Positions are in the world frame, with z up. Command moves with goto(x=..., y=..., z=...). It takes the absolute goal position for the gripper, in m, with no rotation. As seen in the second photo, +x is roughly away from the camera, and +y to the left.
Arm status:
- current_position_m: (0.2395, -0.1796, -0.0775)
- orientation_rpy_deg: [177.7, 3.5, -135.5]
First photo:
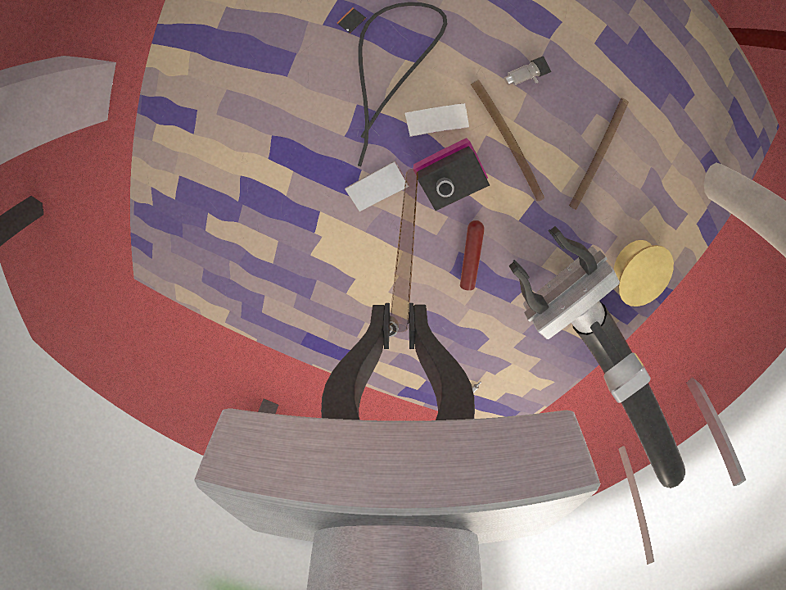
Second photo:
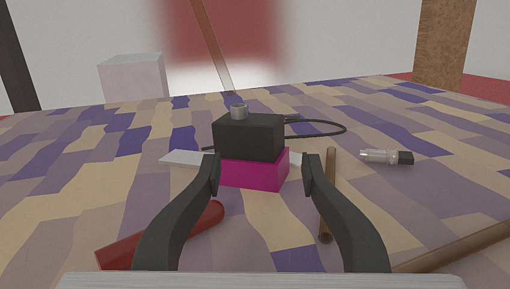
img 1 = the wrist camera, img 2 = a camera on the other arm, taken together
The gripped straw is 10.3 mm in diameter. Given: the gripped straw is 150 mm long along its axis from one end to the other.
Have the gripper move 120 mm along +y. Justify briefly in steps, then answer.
Now at (0.2395, -0.1796, -0.0775)
Move by (0.0000, 0.1200, 0.0000)
x: 0.2395 + 0.0000 = 0.2395
y: -0.1796 + 0.1200 = -0.0596
z: -0.0775 + 0.0000 = -0.0775
Final answer: goto(x=0.2395, y=-0.0596, z=-0.0775)
